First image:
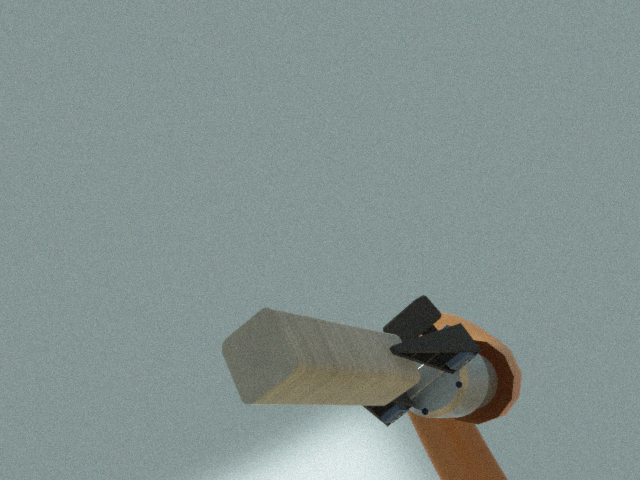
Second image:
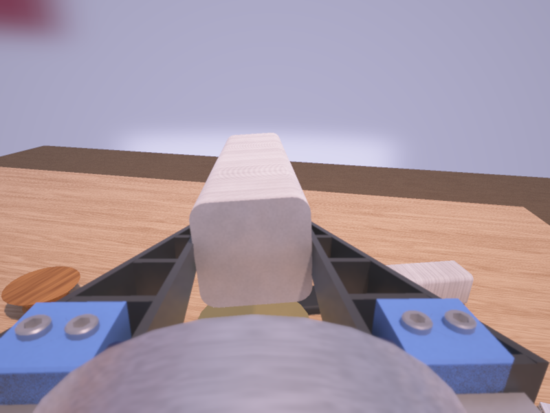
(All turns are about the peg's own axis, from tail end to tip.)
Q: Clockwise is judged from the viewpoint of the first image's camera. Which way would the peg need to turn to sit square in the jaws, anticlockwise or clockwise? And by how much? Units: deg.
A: Anticlockwise, 4°
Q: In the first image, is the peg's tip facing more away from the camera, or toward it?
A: Toward
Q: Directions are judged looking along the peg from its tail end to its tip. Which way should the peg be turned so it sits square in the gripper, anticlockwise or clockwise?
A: Clockwise
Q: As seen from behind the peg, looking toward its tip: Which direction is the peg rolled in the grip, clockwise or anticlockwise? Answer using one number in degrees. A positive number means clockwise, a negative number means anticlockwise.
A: -4
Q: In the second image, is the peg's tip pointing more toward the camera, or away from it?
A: Away
